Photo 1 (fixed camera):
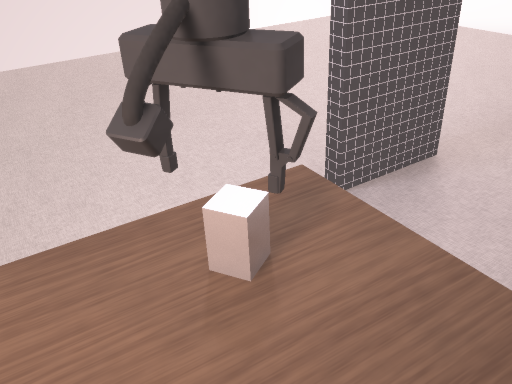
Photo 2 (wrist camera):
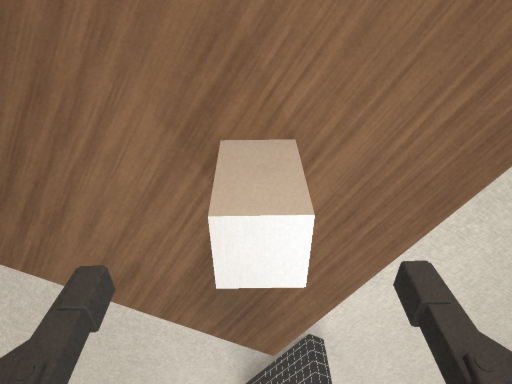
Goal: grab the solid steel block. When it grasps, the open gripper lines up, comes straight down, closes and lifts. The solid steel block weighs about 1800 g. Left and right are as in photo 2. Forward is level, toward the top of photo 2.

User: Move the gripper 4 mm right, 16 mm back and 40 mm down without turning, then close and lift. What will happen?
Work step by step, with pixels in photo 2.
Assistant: Open fingertips: [156, 235] and [367, 232]
Their height above the table: 86 mm
Way in: clear.
Between the pads: nothing. They close 3 mm short of it.
Answer: The fingers miss it, and close on air.
